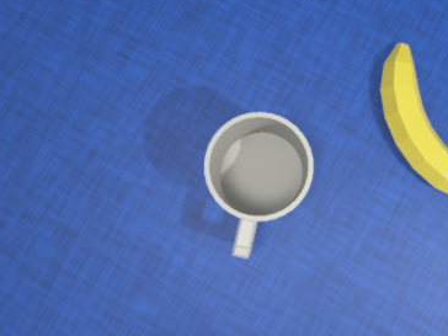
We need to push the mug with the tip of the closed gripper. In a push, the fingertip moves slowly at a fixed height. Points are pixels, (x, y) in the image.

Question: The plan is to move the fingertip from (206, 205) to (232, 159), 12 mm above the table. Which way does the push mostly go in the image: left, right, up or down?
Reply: up

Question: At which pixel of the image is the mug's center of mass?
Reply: (259, 177)

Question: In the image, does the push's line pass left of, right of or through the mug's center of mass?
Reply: Left of it

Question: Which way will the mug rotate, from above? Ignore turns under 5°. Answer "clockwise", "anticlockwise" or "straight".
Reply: clockwise
